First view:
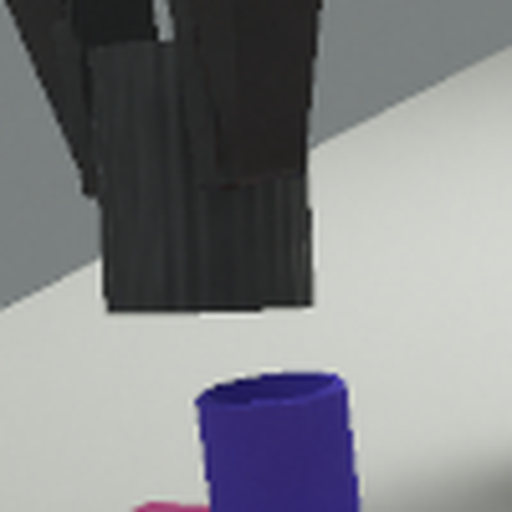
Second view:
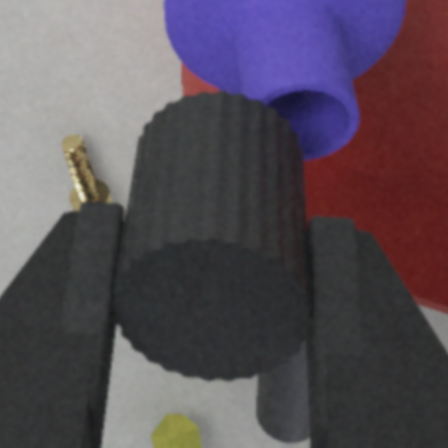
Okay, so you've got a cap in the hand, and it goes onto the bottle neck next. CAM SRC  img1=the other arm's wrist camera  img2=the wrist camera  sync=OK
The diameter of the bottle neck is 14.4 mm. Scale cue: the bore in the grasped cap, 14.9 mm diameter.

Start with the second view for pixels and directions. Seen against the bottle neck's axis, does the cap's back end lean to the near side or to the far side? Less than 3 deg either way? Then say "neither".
near side
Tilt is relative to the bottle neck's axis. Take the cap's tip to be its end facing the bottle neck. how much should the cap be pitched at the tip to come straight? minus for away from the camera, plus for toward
+9°
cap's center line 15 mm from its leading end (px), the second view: [214, 245]
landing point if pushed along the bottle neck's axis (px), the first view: [218, 373]
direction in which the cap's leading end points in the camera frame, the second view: [0.13, -0.50, 0.85]
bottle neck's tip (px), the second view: [302, 123]
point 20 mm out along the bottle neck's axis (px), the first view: [243, 175]
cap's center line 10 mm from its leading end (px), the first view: [205, 206]
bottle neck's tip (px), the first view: [270, 388]
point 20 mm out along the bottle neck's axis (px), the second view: [324, 251]
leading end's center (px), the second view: [218, 158]
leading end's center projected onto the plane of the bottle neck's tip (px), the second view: [216, 122]
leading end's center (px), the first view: [210, 310]
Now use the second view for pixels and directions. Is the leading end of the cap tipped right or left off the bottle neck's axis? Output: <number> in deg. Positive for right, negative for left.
4
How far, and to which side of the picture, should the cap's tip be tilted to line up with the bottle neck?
4° to the left
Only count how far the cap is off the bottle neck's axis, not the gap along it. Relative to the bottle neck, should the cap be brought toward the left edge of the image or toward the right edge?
It should be brought toward the right edge.
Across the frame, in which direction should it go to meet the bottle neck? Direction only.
right
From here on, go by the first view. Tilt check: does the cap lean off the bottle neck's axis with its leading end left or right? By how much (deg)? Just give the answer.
5 deg left
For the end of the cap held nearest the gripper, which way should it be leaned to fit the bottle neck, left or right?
left
